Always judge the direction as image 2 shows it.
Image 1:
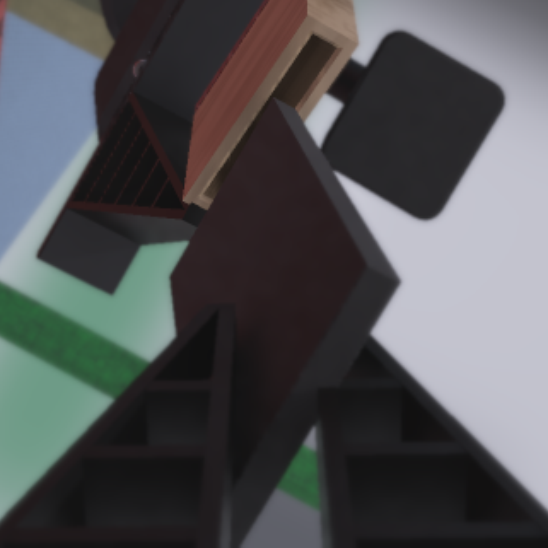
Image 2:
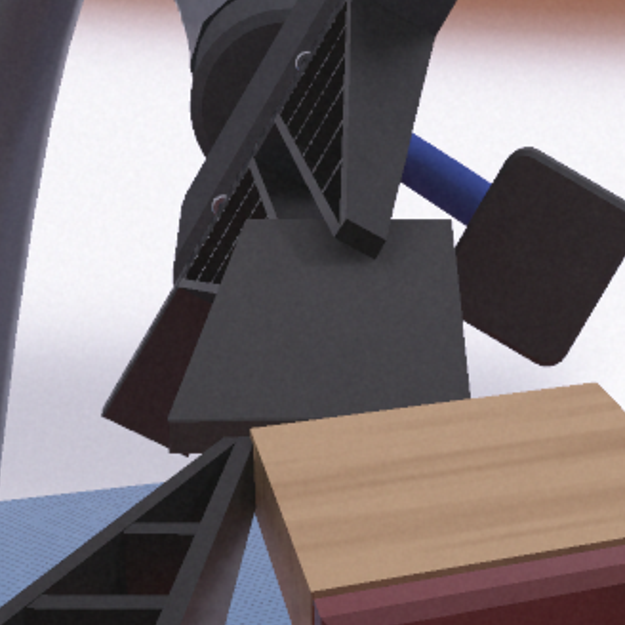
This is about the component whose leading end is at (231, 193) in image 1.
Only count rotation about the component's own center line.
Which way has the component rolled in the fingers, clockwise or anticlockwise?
Anticlockwise
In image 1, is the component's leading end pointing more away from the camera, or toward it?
Away
